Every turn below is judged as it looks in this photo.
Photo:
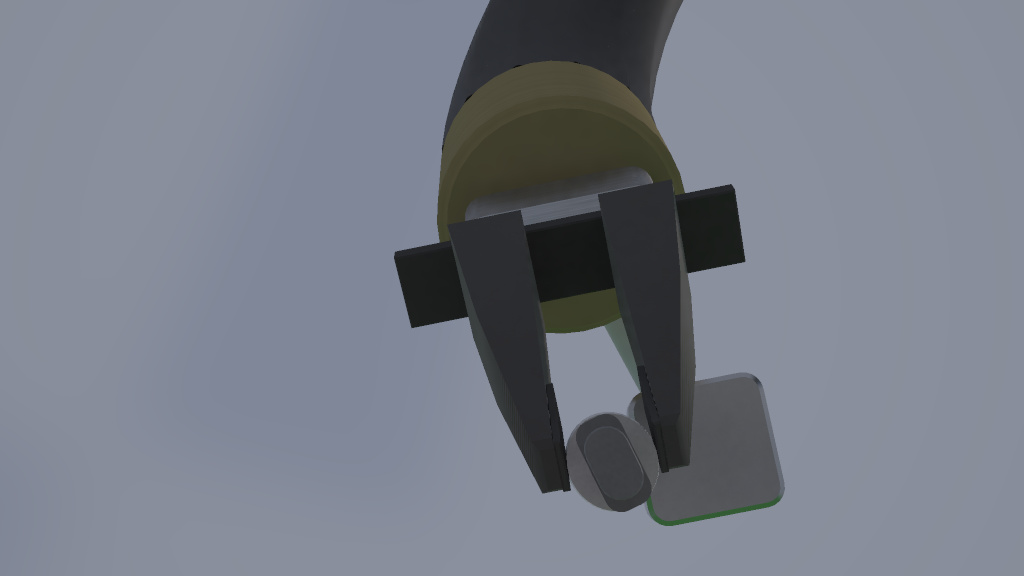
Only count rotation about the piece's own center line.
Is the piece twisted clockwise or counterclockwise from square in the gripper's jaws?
counterclockwise
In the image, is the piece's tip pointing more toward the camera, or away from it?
toward
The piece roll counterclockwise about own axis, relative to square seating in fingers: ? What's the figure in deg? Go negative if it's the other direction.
15
